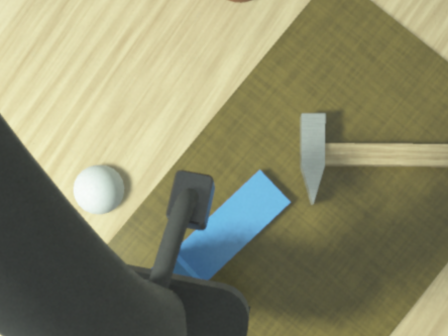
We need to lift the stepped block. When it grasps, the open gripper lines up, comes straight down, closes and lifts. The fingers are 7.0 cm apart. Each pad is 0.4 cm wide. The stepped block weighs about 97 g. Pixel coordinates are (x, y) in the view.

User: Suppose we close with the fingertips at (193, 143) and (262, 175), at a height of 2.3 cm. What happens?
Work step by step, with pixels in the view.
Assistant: Way in: clear.
Between the pads: nothing. They close 1.3 cm short of it.
Answer: The fingers miss it, and close on air.
